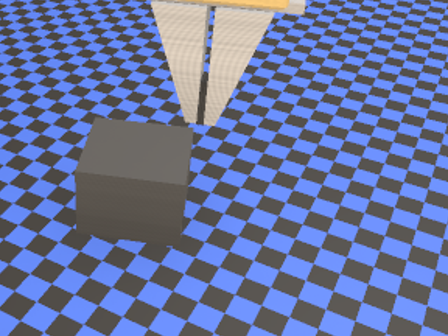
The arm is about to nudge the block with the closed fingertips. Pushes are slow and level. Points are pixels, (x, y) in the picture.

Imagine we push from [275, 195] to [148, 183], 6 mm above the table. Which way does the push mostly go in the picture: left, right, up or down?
left

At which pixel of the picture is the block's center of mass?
[135, 179]

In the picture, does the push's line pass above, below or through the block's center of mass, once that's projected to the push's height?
Above it

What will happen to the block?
It slides, and turns counterclockwise by about 35° (seen from above).
